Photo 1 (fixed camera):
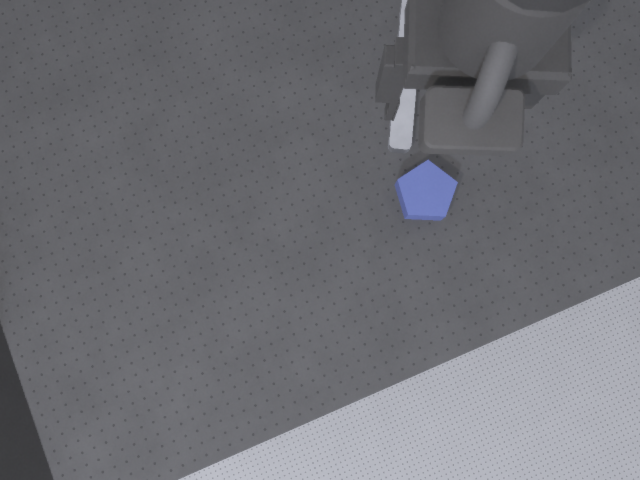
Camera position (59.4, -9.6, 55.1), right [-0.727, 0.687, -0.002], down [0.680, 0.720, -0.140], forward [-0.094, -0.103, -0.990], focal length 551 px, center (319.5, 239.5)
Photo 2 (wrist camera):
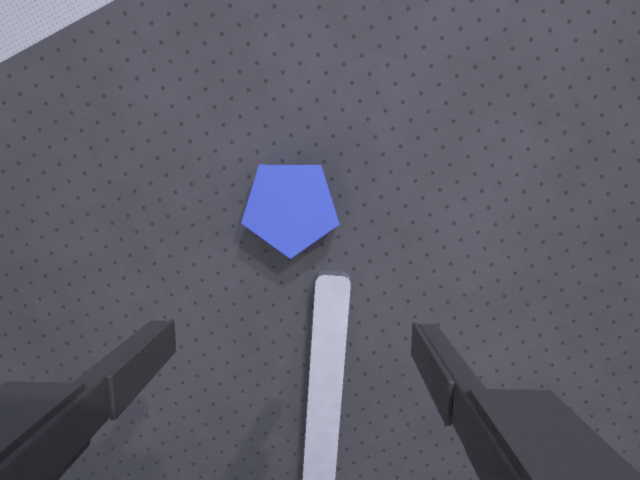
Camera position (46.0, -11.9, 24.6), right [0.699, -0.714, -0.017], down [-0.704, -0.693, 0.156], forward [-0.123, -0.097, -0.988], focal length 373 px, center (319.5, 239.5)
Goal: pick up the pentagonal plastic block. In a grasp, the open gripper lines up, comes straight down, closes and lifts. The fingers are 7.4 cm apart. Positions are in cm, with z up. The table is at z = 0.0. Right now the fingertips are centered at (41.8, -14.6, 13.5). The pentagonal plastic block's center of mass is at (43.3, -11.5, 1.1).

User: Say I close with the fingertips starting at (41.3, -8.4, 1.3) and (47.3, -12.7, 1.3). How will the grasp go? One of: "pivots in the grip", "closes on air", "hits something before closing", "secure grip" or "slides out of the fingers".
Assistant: secure grip
